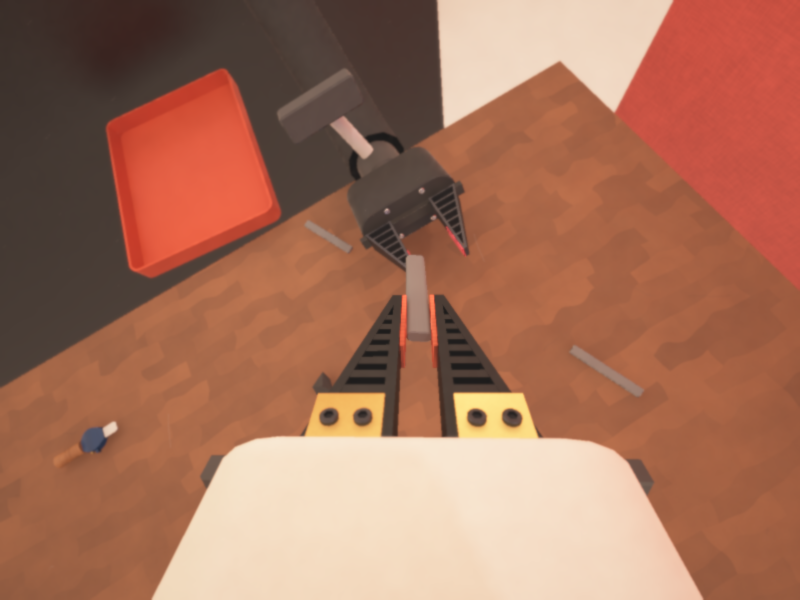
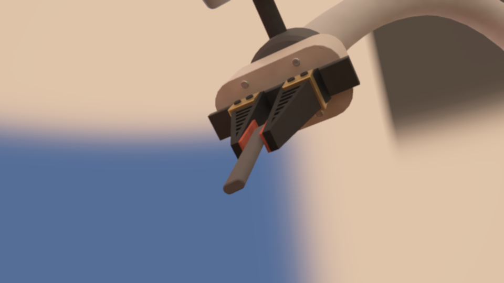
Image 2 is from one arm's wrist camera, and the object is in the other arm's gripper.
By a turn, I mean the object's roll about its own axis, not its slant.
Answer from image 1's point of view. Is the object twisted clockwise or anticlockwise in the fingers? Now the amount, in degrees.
Clockwise, 5 degrees
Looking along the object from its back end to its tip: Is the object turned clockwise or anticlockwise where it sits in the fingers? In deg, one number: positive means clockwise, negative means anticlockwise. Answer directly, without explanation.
5
